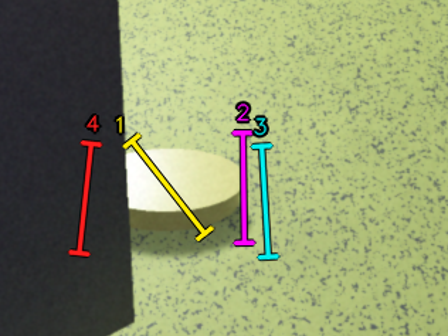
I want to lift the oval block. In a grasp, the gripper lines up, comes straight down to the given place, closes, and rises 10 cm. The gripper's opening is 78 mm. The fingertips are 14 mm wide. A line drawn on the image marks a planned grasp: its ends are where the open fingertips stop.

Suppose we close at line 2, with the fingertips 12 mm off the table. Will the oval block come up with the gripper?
No.
